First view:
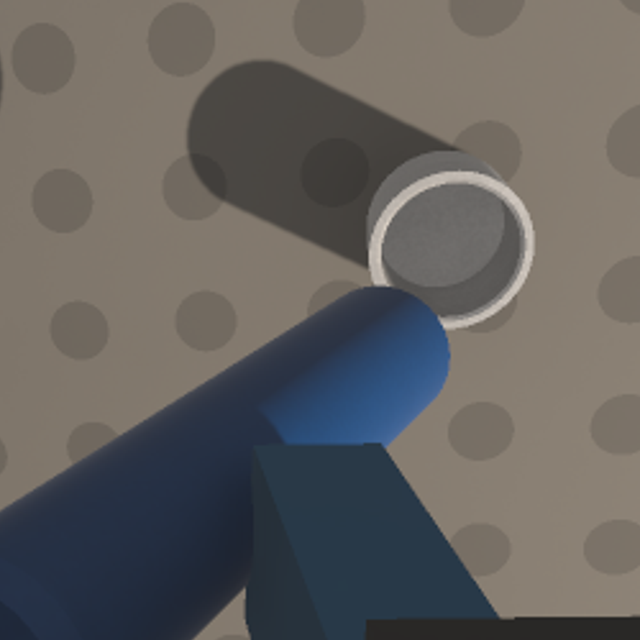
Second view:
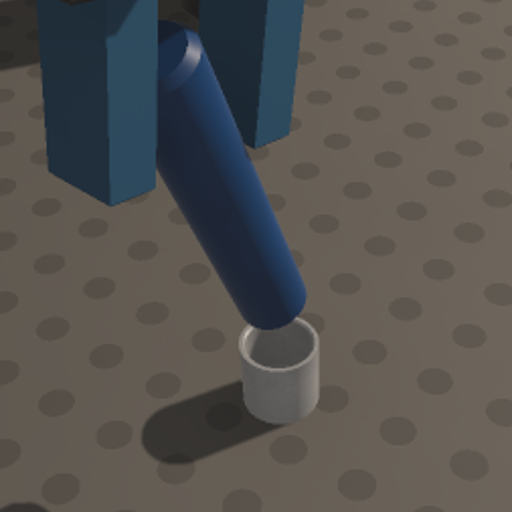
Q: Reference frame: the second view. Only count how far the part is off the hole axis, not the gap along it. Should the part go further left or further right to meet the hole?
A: right

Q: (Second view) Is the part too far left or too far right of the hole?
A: left

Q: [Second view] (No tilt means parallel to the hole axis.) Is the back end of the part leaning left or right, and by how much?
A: Left, 13°

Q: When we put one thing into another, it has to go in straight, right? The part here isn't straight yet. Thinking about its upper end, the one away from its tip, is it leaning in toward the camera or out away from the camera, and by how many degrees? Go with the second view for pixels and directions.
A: In toward the camera, 16 degrees.

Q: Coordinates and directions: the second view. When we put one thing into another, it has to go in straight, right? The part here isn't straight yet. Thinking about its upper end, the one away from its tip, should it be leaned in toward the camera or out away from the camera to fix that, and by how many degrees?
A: Out away from the camera, 16 degrees.

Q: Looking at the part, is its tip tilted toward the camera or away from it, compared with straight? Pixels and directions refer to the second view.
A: away

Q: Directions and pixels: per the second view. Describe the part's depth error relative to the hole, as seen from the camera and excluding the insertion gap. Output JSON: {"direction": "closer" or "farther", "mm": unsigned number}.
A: {"direction": "closer", "mm": 13}

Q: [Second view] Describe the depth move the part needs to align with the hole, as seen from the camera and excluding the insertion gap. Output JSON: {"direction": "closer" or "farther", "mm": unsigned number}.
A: {"direction": "farther", "mm": 13}

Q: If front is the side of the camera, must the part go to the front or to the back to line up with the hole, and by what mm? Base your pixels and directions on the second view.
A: To the back, 13 mm.
